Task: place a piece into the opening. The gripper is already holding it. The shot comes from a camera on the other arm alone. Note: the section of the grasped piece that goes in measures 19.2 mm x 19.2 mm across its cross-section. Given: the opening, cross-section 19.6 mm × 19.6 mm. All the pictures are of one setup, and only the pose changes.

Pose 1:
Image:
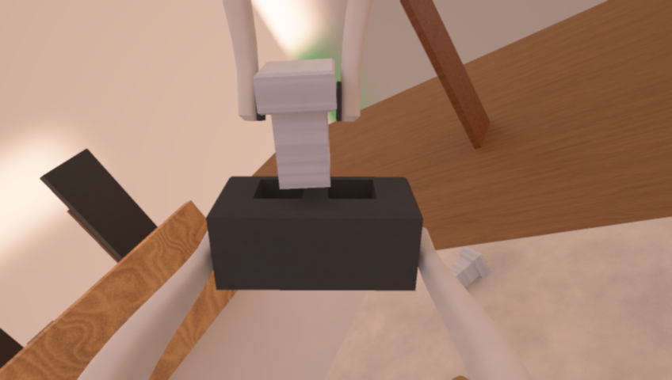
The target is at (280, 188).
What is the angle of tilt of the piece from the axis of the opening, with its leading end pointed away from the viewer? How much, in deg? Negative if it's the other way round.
1.1
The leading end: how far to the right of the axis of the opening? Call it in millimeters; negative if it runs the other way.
10.9
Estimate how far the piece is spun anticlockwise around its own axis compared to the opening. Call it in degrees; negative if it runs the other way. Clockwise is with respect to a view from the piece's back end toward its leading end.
0.0
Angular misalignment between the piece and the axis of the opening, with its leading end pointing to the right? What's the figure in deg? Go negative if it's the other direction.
3.2
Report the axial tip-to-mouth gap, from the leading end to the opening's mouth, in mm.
7.4

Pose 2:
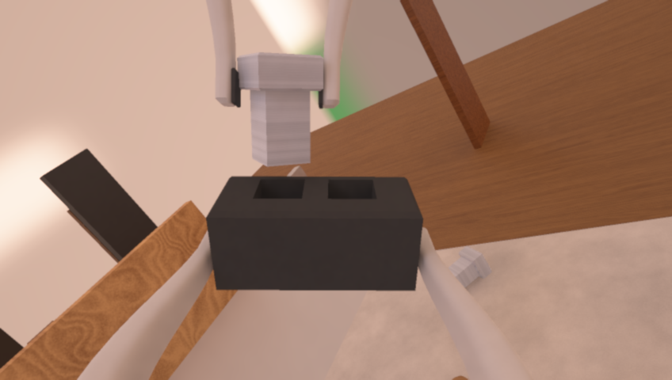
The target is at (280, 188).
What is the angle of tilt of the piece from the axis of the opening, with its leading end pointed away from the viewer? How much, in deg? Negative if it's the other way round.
-10.1
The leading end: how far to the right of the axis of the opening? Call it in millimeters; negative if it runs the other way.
0.8
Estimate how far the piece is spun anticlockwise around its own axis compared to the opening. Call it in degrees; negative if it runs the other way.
28.7
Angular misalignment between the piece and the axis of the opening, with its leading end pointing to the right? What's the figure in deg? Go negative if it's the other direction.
-2.0
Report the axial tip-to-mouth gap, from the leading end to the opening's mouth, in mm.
8.5

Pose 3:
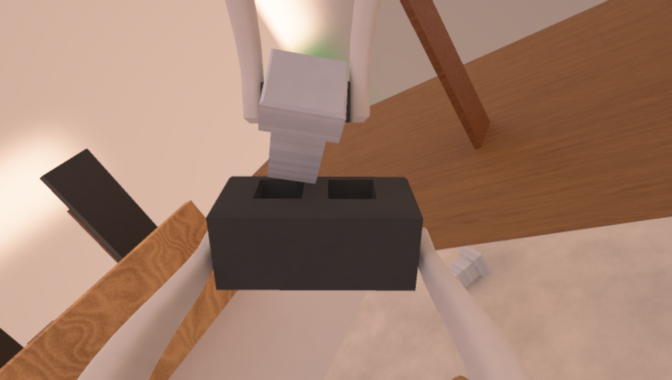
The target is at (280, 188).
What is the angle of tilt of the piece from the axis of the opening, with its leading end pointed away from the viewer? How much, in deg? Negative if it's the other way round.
32.2
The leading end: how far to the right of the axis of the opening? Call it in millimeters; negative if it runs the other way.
6.2
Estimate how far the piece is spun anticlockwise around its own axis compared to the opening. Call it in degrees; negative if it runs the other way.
0.0
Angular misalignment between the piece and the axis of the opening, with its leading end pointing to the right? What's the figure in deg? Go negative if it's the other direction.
-6.4
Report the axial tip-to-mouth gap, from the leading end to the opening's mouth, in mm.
11.8

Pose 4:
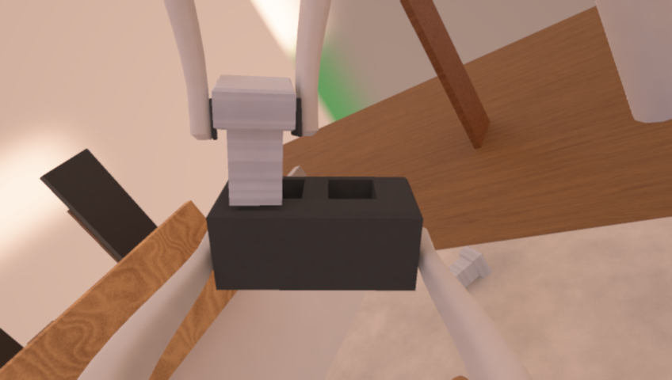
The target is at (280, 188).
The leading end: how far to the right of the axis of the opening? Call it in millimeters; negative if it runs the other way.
-9.8
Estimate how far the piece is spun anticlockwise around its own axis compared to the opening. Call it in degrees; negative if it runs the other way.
9.3
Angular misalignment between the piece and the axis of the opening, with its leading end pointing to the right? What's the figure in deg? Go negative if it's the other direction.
-3.7
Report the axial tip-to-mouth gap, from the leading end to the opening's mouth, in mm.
2.3

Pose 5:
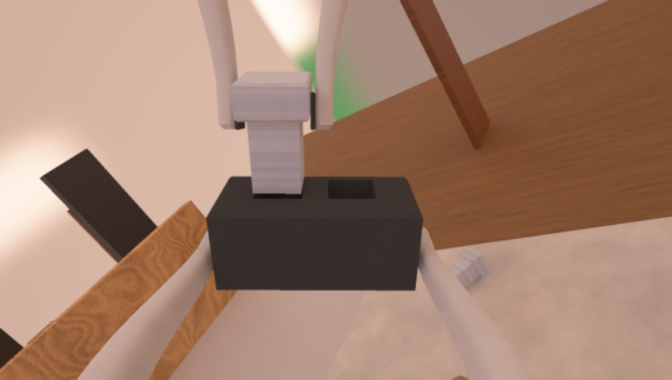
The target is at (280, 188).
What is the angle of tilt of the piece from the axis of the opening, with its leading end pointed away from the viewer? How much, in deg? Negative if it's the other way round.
0.0
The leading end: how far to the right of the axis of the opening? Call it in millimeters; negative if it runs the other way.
0.0
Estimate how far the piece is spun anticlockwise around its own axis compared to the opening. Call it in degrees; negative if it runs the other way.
0.0
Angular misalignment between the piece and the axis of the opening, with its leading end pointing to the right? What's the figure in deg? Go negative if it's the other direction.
0.0
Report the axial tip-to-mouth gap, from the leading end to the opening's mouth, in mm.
2.3

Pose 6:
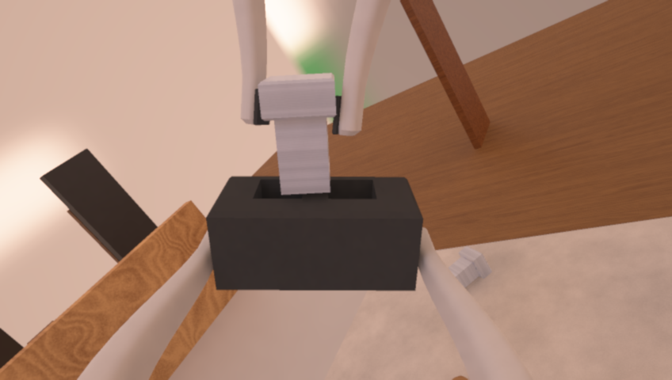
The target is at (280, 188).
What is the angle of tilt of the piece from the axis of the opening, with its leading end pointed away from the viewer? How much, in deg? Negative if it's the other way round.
-5.2
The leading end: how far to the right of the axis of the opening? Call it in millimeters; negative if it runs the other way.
11.2
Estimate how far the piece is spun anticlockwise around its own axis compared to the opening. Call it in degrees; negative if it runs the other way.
0.5
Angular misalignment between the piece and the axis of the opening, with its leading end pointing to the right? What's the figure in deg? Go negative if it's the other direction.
2.7
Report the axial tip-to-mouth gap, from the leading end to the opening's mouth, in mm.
2.1

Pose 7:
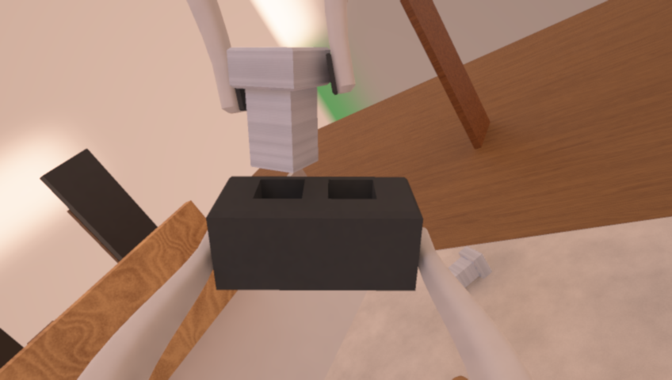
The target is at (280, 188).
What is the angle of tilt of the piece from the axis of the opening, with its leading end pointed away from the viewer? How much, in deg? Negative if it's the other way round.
-5.2
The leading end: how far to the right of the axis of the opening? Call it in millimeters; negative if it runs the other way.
2.5
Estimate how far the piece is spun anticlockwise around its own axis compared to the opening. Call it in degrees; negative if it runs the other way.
-26.4
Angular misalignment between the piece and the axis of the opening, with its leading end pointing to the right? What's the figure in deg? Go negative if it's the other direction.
-0.4
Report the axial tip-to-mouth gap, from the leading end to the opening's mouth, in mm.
13.0

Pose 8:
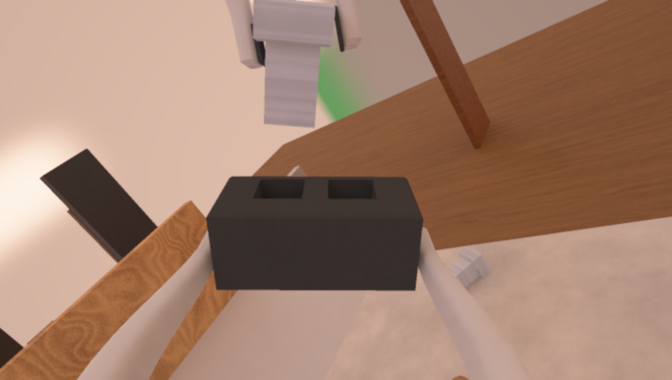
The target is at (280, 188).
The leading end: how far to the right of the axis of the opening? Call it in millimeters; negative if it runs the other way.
5.6
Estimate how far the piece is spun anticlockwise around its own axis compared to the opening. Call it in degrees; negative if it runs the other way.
2.1
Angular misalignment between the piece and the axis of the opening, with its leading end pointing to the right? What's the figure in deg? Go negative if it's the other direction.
-5.0
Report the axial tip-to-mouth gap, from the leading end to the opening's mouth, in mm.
28.4
